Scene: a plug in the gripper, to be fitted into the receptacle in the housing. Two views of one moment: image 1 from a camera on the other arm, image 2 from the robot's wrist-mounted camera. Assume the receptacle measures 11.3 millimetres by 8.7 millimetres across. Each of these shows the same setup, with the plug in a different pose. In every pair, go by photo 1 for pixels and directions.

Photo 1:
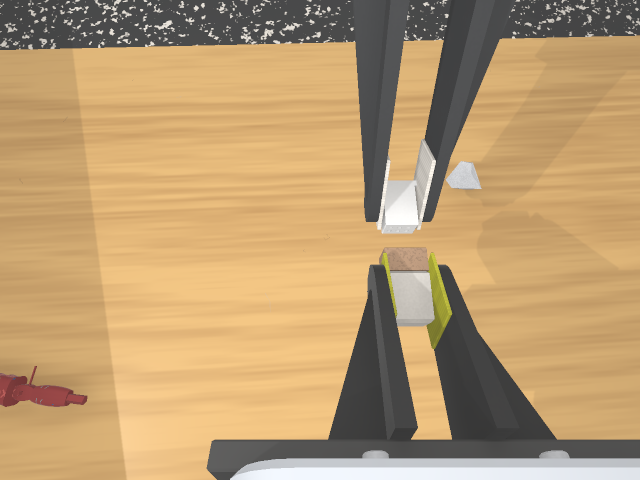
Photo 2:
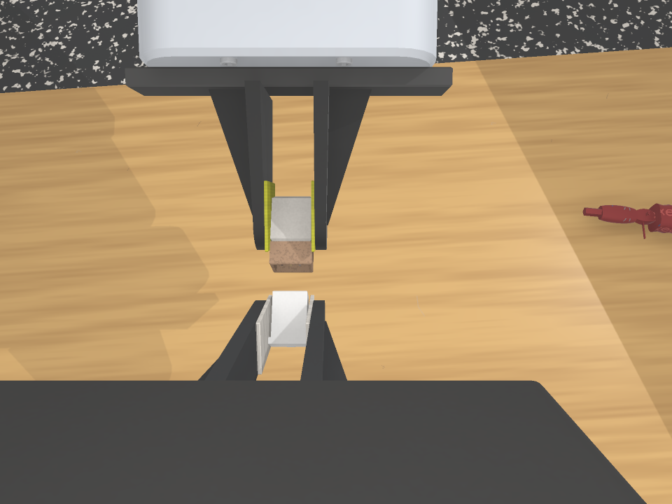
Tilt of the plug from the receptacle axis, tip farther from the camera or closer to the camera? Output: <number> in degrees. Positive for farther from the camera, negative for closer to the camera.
0.0

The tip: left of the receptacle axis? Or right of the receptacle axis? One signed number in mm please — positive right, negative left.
0

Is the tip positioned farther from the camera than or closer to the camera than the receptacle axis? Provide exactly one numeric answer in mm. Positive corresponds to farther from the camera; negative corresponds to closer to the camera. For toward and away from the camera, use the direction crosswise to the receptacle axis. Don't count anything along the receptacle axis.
0

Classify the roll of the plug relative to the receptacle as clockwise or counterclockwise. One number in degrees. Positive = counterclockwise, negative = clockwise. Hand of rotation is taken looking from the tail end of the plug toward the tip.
0.0
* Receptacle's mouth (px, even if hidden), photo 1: (401, 252)
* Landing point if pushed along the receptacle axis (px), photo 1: (401, 252)
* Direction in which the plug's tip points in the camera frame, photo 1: [0.00, 0.94, -0.35]
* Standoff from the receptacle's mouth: 8 mm

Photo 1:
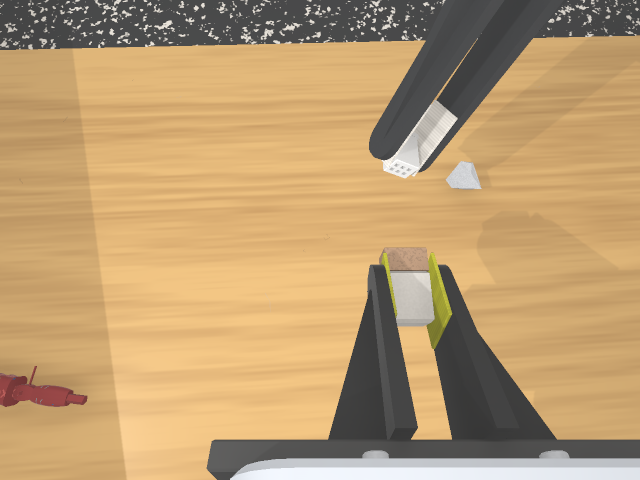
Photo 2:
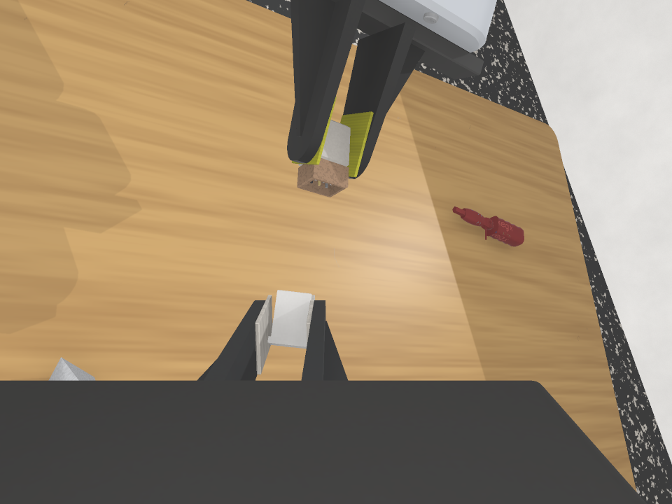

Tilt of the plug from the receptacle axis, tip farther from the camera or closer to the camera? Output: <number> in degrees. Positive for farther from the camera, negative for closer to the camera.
-3.2

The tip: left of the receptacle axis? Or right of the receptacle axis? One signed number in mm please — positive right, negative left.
+3

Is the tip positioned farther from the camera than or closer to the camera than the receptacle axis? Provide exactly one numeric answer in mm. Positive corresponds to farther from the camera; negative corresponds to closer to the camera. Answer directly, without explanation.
+7

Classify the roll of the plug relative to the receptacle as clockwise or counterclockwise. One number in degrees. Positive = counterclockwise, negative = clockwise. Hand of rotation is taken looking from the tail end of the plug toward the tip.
+27.6
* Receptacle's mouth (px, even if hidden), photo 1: (401, 252)
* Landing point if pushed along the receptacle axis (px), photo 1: (409, 258)
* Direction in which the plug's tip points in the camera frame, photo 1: [-0.04, 0.92, -0.40]
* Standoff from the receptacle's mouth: 36 mm

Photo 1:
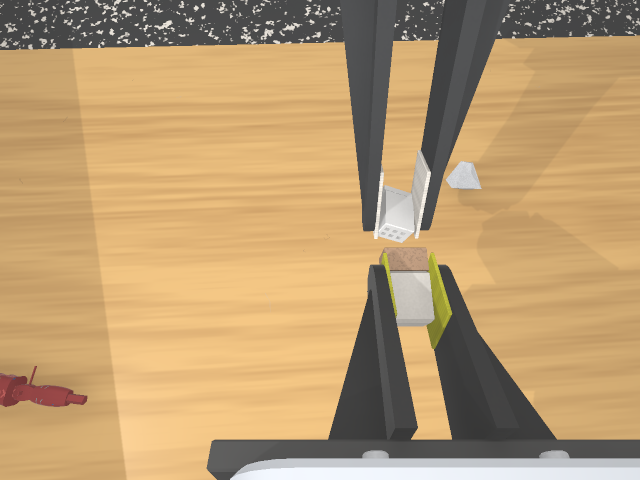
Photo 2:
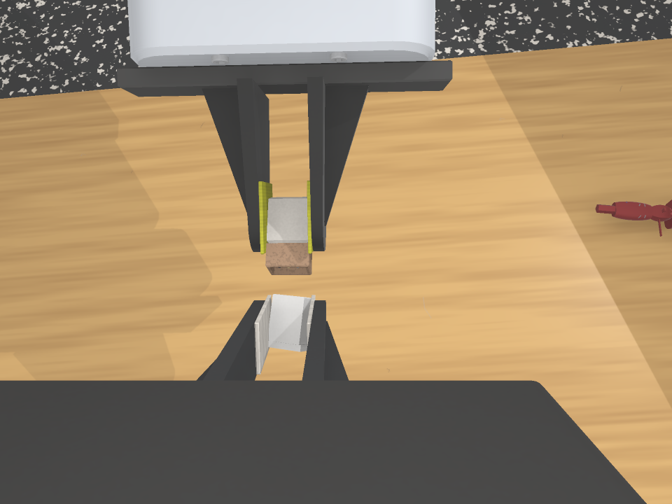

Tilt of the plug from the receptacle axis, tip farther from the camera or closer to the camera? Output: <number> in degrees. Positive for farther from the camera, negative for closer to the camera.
-12.4

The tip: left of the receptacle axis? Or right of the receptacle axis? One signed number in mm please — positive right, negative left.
-2

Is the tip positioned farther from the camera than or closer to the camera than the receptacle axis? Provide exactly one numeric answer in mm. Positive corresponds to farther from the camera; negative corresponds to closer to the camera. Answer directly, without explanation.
+2

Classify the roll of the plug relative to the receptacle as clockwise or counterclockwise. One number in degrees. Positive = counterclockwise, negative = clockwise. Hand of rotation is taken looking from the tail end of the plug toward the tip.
+17.6
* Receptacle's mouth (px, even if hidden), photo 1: (401, 252)
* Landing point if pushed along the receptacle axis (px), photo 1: (395, 254)
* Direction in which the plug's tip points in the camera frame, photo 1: [-0.11, 0.84, -0.53]
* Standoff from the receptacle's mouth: 8 mm
